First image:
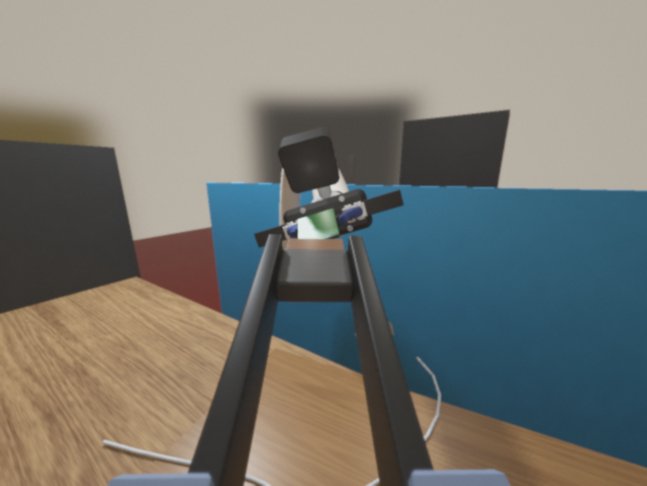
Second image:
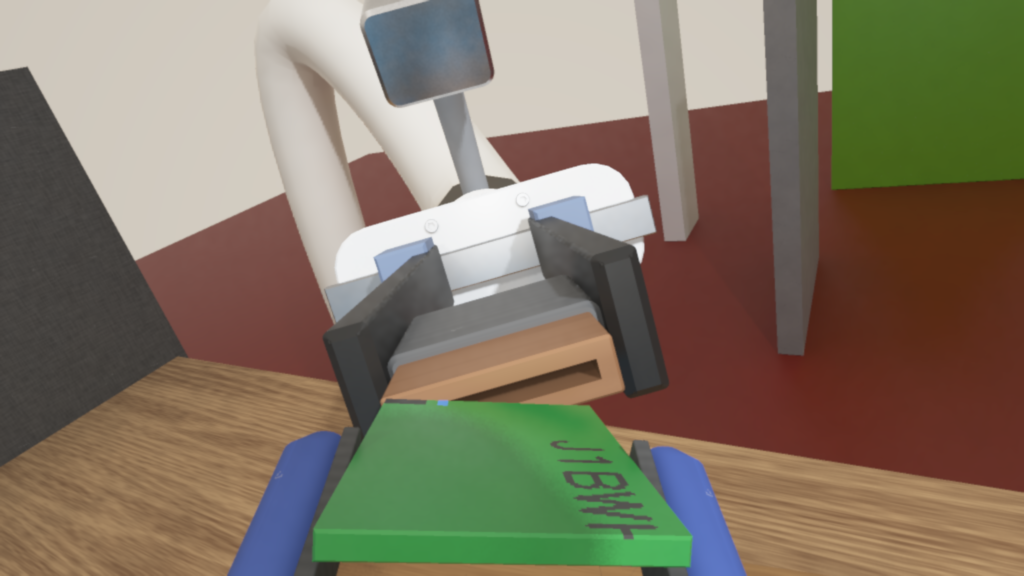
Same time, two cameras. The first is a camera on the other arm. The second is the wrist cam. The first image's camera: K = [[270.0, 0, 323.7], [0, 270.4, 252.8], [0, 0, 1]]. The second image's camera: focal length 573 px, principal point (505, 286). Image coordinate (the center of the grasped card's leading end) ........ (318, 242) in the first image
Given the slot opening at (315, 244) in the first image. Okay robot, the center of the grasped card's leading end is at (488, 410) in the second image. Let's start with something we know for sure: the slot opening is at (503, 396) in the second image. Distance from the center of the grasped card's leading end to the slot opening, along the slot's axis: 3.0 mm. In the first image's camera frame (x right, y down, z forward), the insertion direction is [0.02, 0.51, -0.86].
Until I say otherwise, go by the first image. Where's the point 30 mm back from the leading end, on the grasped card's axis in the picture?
(316, 216)
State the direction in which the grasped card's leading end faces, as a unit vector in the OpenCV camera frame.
[0.08, 0.59, -0.81]
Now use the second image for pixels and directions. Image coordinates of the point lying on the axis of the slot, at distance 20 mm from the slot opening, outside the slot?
(510, 475)
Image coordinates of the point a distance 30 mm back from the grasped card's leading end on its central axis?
(504, 534)
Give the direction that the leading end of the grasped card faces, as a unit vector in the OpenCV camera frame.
[-0.07, -0.06, 1.00]
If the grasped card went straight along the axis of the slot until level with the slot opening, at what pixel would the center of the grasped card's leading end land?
(488, 401)
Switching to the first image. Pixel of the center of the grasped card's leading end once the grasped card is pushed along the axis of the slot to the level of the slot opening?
(319, 244)
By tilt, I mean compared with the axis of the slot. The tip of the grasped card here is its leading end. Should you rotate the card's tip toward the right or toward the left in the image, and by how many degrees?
Toward the left, 3°
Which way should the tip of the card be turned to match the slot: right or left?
Left
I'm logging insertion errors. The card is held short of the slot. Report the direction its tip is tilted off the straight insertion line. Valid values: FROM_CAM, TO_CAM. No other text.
FROM_CAM
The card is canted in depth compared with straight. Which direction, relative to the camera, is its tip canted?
Away from the camera
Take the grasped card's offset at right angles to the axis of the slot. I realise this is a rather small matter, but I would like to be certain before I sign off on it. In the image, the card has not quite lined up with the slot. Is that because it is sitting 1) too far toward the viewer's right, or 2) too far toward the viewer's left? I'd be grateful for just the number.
1
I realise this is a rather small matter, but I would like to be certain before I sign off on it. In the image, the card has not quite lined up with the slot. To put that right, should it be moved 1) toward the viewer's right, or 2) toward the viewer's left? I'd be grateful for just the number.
2
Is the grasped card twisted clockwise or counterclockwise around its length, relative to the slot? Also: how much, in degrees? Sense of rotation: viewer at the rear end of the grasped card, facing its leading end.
clockwise, 19°
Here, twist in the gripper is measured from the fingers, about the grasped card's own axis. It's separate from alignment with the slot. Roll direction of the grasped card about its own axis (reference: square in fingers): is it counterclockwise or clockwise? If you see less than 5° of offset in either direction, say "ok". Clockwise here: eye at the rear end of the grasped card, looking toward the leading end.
ok
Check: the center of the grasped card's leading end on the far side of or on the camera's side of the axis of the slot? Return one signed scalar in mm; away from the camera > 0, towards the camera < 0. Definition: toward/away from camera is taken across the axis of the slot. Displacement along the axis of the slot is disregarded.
0
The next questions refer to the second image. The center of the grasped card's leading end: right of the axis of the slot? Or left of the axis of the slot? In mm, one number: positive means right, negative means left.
-2
